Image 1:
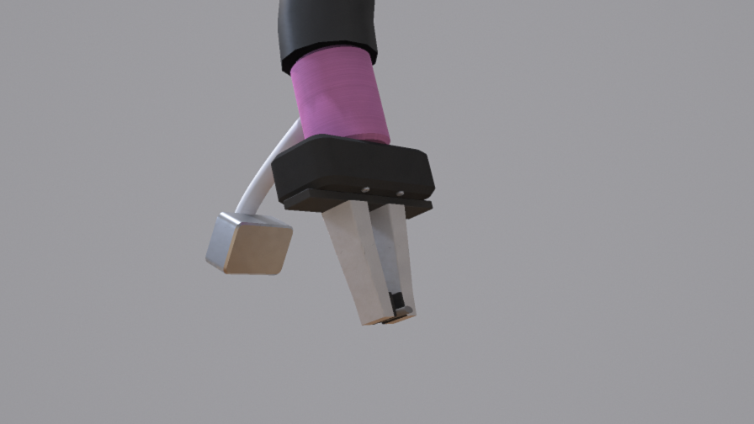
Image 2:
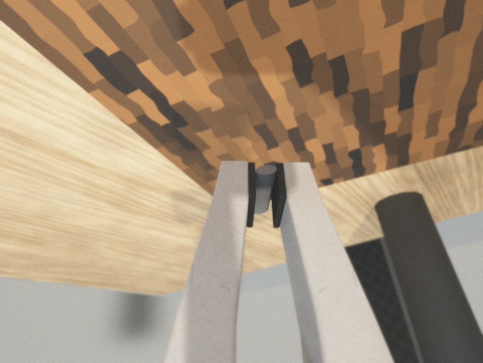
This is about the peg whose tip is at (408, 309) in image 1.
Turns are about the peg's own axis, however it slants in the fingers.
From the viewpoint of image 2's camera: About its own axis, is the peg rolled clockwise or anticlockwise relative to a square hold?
Anticlockwise

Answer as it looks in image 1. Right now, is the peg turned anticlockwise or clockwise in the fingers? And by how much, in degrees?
Clockwise, 12°

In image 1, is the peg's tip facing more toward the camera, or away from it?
Toward

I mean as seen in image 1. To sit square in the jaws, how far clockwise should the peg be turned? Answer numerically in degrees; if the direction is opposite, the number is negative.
-12
